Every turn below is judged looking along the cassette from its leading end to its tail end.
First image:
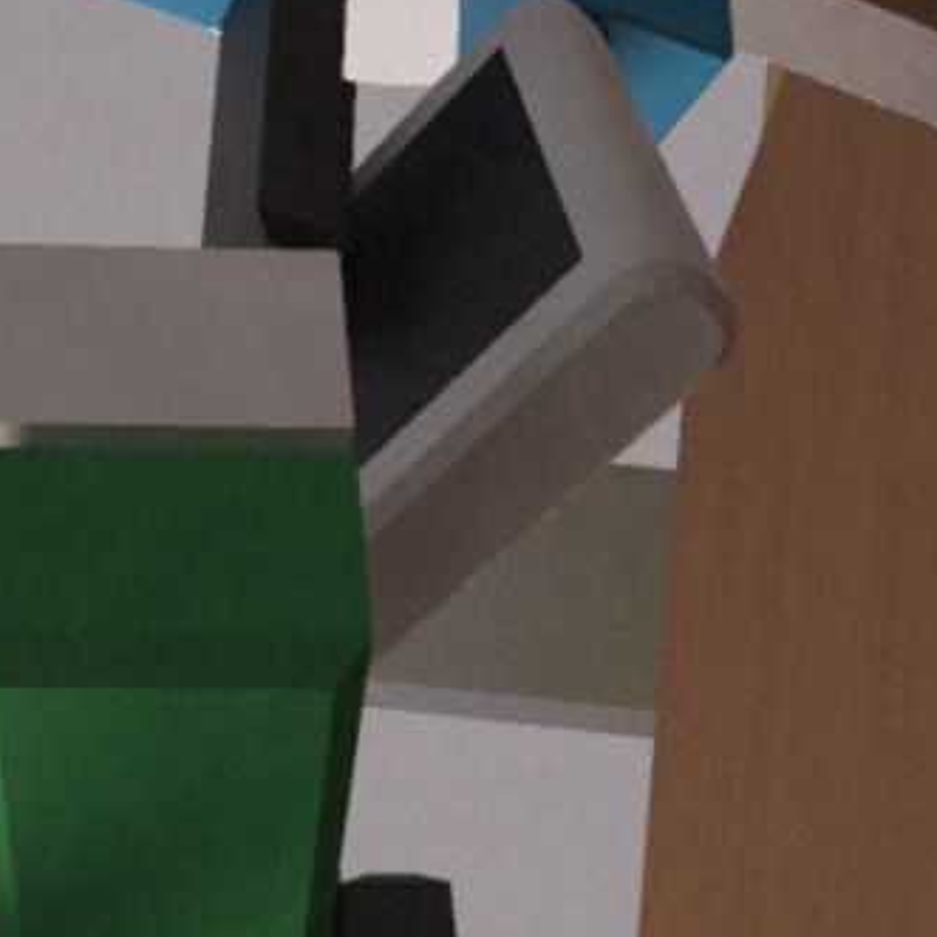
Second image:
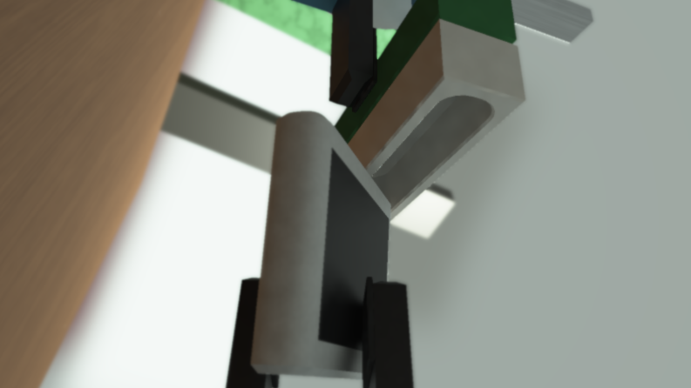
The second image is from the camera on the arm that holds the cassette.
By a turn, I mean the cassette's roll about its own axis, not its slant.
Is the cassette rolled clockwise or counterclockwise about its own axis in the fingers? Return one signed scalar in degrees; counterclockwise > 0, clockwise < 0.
-20
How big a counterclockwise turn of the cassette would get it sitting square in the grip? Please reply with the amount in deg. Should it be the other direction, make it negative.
20
